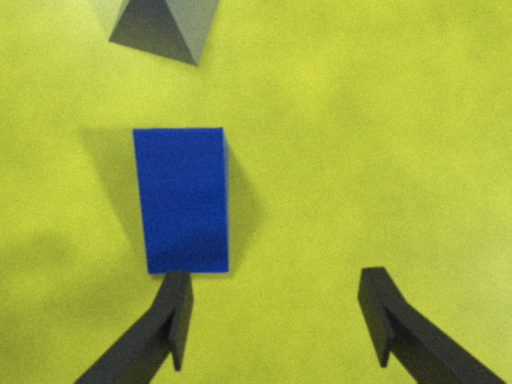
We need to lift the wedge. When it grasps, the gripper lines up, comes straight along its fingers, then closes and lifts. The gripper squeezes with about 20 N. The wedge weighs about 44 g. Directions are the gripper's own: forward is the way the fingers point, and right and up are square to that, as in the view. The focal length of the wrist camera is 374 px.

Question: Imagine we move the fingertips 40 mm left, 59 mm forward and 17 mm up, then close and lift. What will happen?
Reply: It's held firmly, and lifts cleanly.

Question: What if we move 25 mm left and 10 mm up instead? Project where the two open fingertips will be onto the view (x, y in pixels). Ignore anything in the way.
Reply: (120, 265) and (292, 262)

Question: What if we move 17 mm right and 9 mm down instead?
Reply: (239, 301) and (401, 299)

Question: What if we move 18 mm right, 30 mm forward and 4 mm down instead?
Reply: (244, 243) and (382, 241)

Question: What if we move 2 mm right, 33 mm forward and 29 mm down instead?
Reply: (211, 282) and (338, 280)
